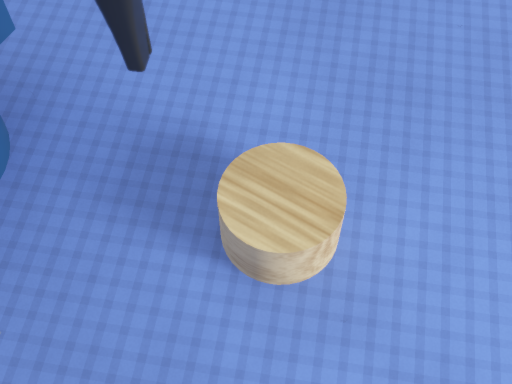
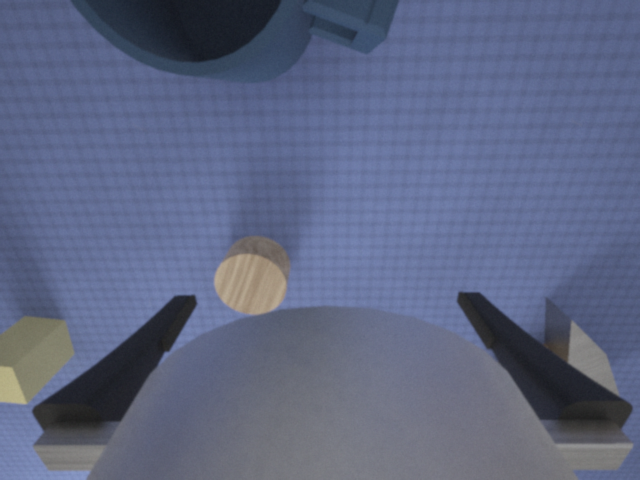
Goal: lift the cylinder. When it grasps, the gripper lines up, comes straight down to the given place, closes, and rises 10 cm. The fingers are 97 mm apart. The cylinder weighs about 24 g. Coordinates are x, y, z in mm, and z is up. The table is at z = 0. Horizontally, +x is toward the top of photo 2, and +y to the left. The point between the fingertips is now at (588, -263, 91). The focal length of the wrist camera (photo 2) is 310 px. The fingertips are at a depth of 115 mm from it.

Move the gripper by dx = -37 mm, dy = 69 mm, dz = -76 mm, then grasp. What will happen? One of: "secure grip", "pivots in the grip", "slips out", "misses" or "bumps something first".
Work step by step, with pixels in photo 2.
Open fingertips: (144, 274) and (292, 273)
Their height above the table: 14 mm
Way in: clear.
The fingers overlap it by 11 mm from their tips.
Width at the pads: 44 mm
Once gripped, the pads press on it head-on.
Weight: about 24 g
Center of mass: (254, 274), 2 mm horizontally from the middle of where it's gripped
The pads can hold that.
Answer: secure grip
